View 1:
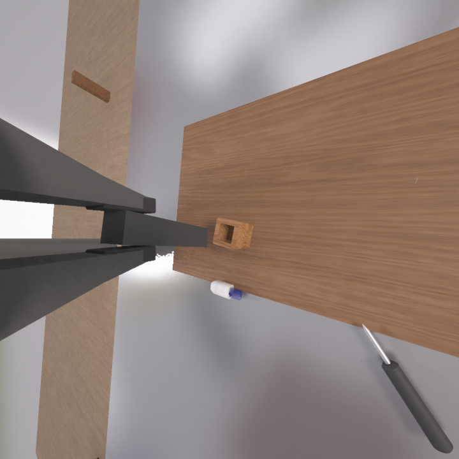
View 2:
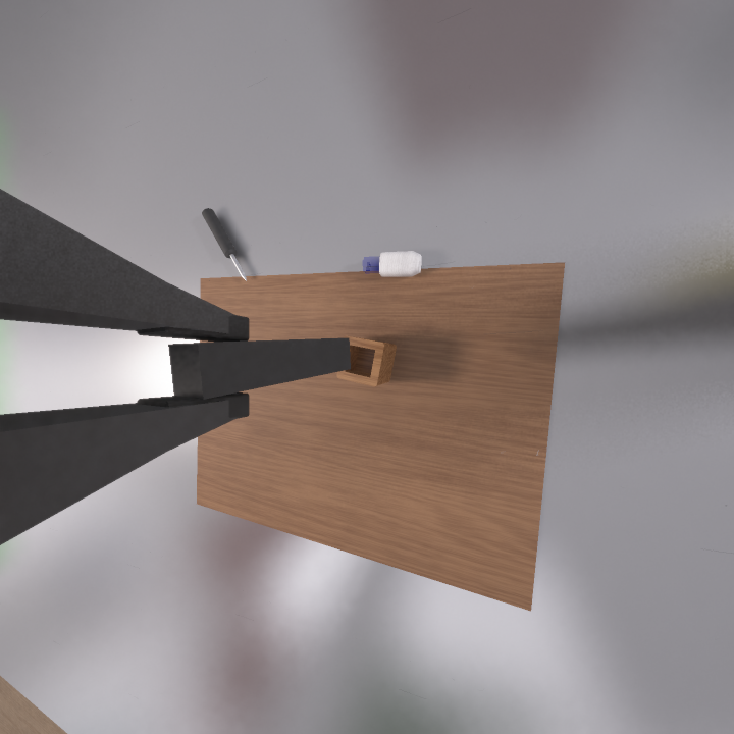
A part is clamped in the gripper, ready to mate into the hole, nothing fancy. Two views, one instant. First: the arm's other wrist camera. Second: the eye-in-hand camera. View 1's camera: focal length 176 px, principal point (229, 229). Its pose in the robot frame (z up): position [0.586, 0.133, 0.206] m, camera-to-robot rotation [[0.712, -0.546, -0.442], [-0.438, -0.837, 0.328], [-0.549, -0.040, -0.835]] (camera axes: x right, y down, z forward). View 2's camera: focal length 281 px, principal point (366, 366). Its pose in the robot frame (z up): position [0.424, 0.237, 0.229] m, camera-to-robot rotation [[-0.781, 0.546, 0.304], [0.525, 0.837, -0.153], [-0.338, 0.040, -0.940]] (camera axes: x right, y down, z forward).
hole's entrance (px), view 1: (225, 233)
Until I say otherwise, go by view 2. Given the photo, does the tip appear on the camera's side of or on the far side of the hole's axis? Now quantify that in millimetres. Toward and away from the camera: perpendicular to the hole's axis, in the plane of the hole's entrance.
2 mm to the camera's side
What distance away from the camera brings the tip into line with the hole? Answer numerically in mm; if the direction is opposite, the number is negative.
2
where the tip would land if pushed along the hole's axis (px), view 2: (362, 353)
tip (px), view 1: (199, 237)
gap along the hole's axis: 42 mm
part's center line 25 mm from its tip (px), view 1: (183, 235)
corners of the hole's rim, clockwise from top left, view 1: (220, 223), (234, 226), (231, 243), (217, 239)
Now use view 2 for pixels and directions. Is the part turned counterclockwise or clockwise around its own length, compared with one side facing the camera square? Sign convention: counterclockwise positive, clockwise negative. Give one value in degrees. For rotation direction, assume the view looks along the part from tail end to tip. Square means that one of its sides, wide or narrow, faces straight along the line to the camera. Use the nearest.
-4.7
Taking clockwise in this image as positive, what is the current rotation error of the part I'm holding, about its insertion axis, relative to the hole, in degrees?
-11.5°
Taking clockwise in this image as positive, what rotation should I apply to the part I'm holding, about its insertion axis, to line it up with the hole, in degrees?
+11.5°
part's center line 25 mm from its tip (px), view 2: (308, 356)
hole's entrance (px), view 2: (359, 361)
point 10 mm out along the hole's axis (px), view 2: (354, 361)
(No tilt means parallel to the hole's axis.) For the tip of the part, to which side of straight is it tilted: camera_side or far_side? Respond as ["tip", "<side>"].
["tip", "camera_side"]
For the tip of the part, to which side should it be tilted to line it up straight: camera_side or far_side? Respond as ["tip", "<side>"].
["tip", "far_side"]
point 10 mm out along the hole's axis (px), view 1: (220, 233)
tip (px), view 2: (337, 353)
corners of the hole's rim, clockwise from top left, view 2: (349, 344), (375, 349), (370, 377), (344, 371)
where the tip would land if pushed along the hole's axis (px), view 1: (223, 237)
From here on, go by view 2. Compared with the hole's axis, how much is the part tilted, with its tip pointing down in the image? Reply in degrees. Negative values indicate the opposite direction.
-3.7
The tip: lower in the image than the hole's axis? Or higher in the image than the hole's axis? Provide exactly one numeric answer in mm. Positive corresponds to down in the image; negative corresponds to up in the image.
-5
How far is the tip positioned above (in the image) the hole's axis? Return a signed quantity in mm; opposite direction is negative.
5
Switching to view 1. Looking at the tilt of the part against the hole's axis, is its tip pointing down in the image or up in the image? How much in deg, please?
3.8 degrees down
